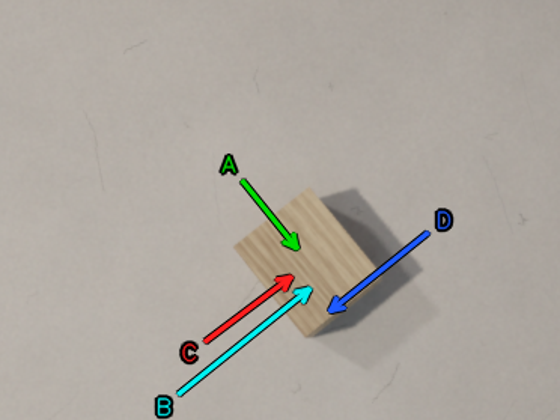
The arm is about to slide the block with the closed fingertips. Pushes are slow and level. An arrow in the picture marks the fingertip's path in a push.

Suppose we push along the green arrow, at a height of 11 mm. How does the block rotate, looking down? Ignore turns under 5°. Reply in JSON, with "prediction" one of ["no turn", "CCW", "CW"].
{"prediction": "no turn"}

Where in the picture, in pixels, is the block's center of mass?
(310, 264)

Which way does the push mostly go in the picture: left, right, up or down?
down

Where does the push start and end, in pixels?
From (243, 181) to (296, 247)
